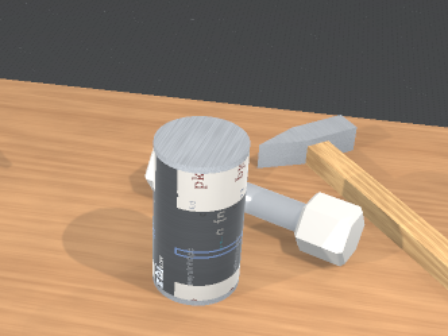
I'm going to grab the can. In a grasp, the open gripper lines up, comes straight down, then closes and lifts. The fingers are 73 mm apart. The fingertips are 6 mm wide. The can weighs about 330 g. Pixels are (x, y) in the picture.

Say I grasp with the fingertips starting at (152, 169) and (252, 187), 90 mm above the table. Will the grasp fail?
No.
